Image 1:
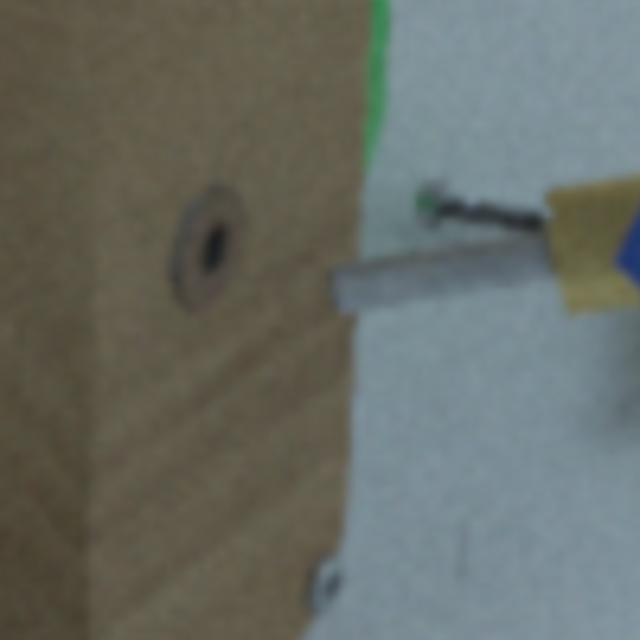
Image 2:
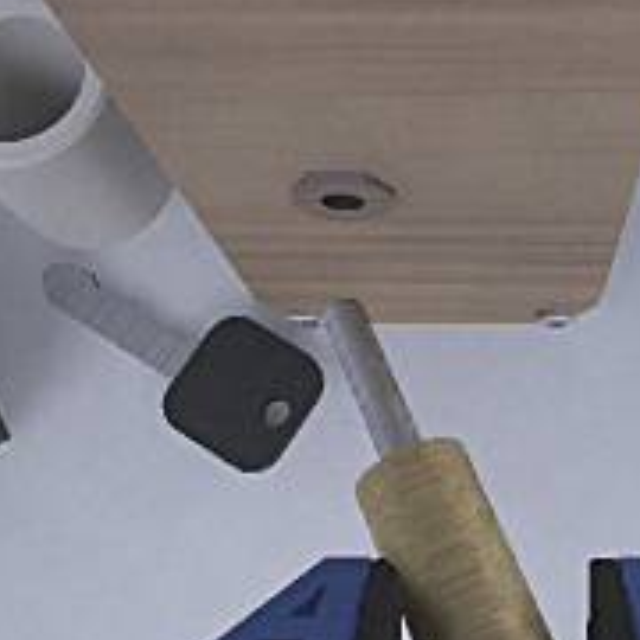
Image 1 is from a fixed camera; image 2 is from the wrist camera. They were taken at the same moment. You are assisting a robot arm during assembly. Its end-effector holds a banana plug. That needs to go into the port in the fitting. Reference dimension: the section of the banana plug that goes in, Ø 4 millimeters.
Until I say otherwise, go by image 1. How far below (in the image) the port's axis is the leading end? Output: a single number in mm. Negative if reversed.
1
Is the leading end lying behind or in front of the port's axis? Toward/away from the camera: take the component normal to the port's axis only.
Behind
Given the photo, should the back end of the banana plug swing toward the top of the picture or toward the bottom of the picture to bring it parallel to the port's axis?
Down
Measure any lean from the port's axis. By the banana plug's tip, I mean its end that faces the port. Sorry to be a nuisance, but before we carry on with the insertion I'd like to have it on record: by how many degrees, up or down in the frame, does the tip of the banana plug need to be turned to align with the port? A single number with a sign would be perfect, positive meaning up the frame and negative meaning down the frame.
+24°
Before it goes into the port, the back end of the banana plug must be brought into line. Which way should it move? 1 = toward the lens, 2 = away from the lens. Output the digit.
1
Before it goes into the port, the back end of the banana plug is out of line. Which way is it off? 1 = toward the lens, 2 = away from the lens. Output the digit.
2
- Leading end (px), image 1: (331, 290)
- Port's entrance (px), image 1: (213, 249)
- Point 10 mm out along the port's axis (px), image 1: (324, 279)
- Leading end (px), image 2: (341, 308)
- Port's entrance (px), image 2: (342, 201)
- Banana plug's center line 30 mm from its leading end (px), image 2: (465, 599)
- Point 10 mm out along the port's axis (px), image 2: (337, 300)
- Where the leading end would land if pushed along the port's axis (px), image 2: (346, 205)
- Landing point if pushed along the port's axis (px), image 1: (214, 258)
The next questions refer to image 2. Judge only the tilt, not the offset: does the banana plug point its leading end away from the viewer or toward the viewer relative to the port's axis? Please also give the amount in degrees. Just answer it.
Away, 19°
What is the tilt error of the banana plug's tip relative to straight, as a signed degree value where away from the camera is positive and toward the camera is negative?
+19°
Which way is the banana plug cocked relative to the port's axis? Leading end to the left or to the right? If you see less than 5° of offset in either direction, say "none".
Left
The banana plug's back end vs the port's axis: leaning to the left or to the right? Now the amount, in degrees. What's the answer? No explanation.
Right, 21°
